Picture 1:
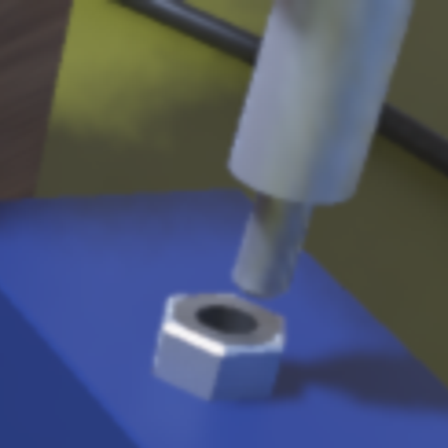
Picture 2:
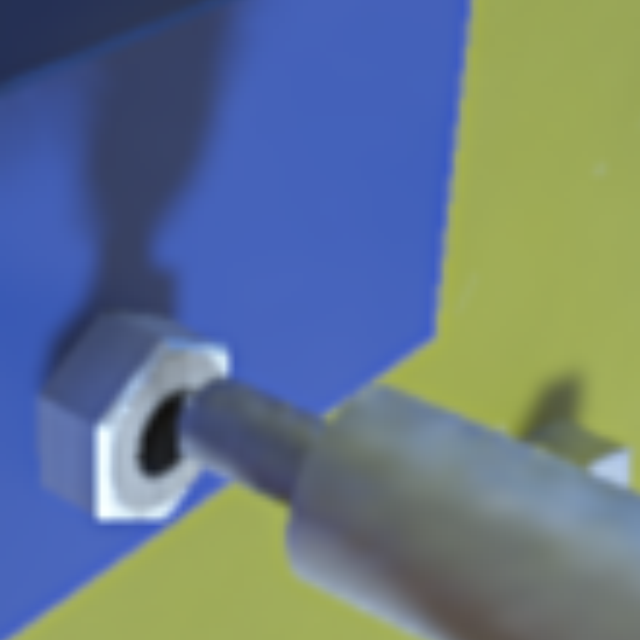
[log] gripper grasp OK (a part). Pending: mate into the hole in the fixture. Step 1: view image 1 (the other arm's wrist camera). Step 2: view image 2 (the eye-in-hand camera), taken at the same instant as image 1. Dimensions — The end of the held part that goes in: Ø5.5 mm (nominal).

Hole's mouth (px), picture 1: (226, 320)
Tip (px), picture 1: (258, 290)
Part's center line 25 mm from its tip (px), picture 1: (338, 19)
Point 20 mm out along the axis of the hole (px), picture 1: (281, 109)
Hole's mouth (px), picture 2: (169, 433)
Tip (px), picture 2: (199, 413)
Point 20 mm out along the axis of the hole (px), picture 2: (442, 573)
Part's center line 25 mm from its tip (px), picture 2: (567, 584)
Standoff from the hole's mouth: 3 mm
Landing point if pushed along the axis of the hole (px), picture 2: (165, 395)
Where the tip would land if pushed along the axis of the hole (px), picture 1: (251, 316)
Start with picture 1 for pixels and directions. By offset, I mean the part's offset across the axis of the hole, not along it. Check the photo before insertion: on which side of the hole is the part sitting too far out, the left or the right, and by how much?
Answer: The right, 2 mm
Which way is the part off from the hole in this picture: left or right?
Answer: right
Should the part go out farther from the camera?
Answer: No
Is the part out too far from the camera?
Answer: Yes
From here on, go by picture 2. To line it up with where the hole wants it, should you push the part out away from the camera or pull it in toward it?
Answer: Push out
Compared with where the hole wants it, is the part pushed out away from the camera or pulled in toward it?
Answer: Pulled in
